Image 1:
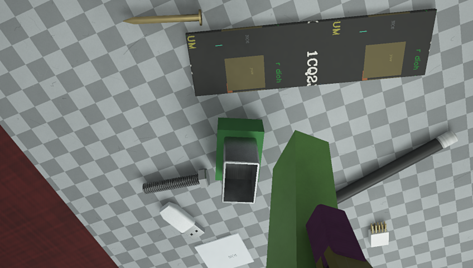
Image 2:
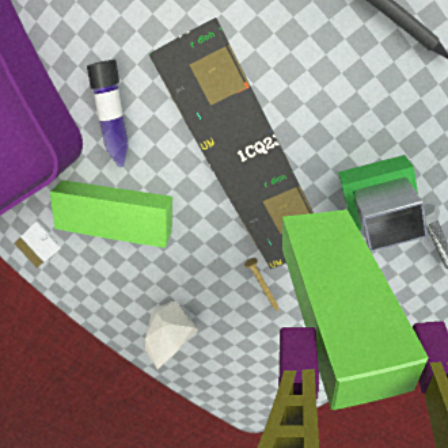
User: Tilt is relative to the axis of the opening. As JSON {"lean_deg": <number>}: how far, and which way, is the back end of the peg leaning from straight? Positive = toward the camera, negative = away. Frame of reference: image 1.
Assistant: {"lean_deg": -6}
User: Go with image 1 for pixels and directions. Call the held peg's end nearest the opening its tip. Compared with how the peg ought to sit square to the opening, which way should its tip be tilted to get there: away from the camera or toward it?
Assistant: Away from the camera
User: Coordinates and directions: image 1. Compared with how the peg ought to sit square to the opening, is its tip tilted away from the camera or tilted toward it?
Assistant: Toward it
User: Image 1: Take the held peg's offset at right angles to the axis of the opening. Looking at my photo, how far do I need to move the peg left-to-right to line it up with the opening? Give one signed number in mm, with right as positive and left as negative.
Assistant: -31.9 mm
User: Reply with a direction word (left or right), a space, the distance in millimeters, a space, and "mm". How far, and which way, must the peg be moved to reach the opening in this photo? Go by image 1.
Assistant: left 31.9 mm
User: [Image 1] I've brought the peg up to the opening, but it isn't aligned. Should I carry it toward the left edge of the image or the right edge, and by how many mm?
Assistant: The left edge, 31.9 mm
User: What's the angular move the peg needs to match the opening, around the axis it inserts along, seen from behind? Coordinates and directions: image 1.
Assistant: 16 degrees counterclockwise
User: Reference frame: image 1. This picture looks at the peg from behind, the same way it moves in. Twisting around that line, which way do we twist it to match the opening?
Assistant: Counterclockwise.
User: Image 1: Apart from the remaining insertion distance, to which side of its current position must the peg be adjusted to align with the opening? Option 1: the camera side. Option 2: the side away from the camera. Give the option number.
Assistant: 2
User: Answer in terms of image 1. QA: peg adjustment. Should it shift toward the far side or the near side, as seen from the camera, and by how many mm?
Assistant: Far side, 27.8 mm
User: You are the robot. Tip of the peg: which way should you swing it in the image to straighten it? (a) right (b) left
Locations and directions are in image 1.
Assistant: b
